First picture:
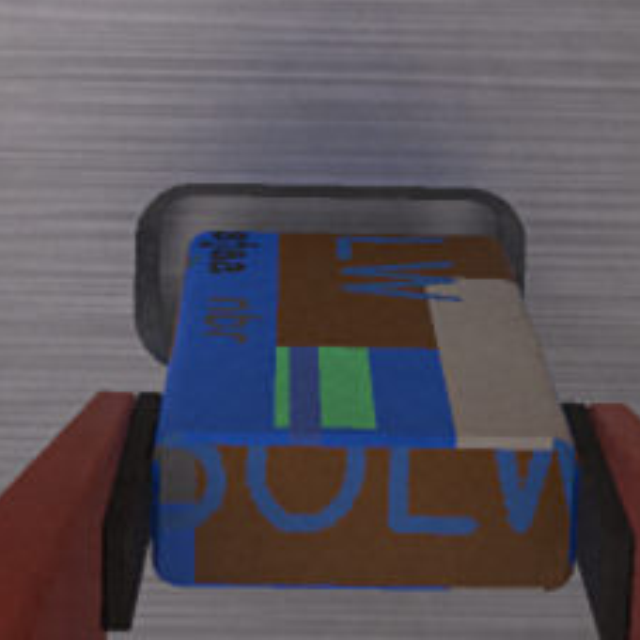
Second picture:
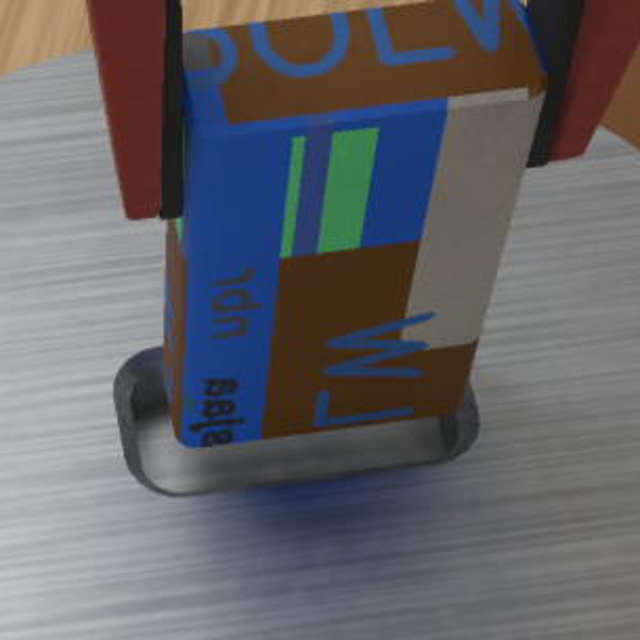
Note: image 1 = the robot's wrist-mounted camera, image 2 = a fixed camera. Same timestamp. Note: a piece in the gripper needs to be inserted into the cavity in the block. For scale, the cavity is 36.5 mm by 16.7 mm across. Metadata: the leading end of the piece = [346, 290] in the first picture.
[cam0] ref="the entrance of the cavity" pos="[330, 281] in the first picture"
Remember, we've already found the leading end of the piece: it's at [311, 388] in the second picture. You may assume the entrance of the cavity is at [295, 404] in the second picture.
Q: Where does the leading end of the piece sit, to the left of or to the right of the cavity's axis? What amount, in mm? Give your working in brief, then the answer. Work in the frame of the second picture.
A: Tip at [311, 388], cavity at [295, 404]
Gap along the axis ≈ 2.7 mm
Pushed straight in, it lands at [309, 402]
Its miss has a component of 13.2 px right
Scale that way ≈ 8.84 px/mm
Offset = 13.2 / 8.84 = 1.5 mm
Final answer: Right, 1.5 mm
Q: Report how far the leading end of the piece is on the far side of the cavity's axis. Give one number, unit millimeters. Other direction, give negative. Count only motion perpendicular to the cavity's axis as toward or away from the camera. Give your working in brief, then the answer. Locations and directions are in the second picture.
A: The second picture: tip at [311, 388], cavity at [295, 404]
The first picture: tip at [346, 290], cavity at [330, 281]
Let g be the gap along the axis, d the offset away from the second picture's camera, and s the offset to the right in the second picture
s ≈ 1.5 mm
In the second picture it looks 2.0 mm out along the axis: 0.59 g + 0.81 d = 2.0
In the first picture it looks 1.1 mm out along the axis: 0.34 g - 0.86 d + 0.38 s = 1.1
Solving: g = 2.7 mm, d = 0.5 mm
Final answer: 0.5
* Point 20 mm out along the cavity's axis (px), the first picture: [336, 355]
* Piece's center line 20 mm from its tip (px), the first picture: [352, 367]
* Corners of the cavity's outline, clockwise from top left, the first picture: [154, 200], [508, 206], [501, 359], [153, 354]
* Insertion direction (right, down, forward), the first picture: [-0.03, -0.18, 0.98]
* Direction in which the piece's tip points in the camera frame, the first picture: [-0.02, -0.18, 0.98]
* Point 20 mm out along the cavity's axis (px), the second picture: [312, 289]
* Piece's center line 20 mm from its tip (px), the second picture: [328, 271]
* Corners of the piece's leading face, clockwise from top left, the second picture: [165, 365], [436, 329], [458, 411], [182, 448]
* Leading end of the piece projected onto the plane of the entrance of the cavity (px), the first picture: [345, 281]
